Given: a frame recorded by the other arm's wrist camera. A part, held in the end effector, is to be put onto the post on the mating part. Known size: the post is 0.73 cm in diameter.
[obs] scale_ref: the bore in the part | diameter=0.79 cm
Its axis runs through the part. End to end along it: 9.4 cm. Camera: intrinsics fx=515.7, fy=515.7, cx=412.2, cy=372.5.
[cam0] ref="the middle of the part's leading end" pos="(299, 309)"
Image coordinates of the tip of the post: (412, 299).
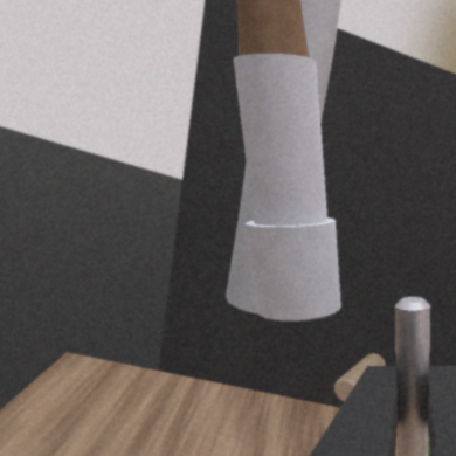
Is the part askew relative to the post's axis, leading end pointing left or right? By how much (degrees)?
right, 1 deg

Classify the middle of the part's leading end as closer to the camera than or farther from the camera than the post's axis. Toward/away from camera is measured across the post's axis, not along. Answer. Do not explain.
closer

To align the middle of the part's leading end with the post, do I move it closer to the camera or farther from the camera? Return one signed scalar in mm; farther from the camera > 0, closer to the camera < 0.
+6
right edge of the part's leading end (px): (340, 307)
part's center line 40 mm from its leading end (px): (276, 75)
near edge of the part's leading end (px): (295, 321)
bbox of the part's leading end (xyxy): [257, 299, 340, 321]
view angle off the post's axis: 76 deg
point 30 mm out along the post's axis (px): (412, 144)
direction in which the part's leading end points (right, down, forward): [0.01, 0.92, 0.38]

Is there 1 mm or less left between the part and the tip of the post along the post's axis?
yes
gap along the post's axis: 0 mm
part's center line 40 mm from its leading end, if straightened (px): (279, 75)
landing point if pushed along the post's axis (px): (299, 310)
